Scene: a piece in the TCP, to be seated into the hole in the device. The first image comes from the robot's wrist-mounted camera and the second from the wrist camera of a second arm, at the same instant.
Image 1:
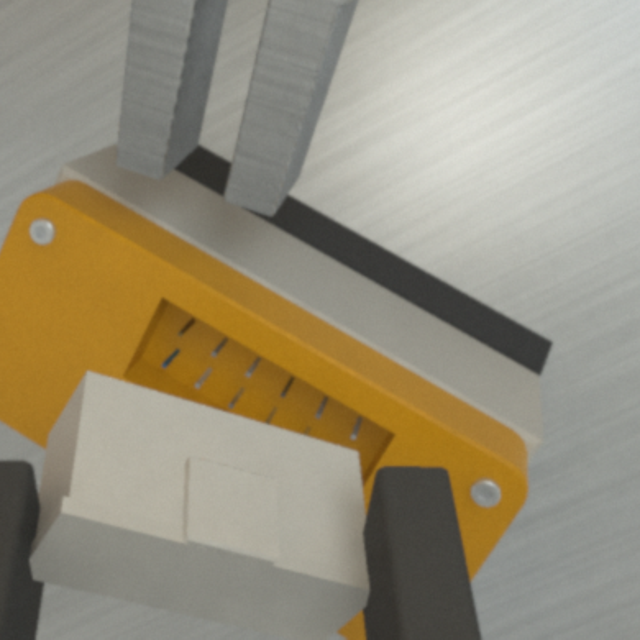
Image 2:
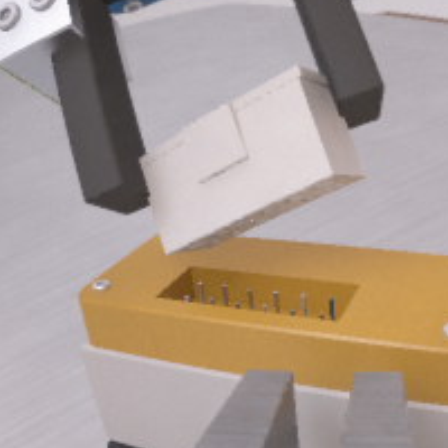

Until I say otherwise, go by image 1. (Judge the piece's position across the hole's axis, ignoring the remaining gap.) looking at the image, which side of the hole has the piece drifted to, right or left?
left
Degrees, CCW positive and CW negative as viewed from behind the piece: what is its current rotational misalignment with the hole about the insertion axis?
-4°
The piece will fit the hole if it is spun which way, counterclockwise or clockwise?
counterclockwise
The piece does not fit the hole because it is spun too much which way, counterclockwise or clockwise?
clockwise
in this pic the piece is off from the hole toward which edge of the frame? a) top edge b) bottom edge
a
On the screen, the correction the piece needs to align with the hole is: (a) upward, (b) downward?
(b) downward
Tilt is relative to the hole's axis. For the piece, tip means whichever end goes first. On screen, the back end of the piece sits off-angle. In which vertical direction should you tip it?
Up
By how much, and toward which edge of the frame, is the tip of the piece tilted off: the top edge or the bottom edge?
28° toward the top edge
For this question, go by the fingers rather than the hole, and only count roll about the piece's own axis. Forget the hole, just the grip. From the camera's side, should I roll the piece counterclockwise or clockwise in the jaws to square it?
counterclockwise
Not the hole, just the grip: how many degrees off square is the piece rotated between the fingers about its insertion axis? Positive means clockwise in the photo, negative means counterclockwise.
24°
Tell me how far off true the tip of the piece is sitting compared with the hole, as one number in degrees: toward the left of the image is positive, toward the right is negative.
14°
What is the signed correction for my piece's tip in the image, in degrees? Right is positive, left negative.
14°
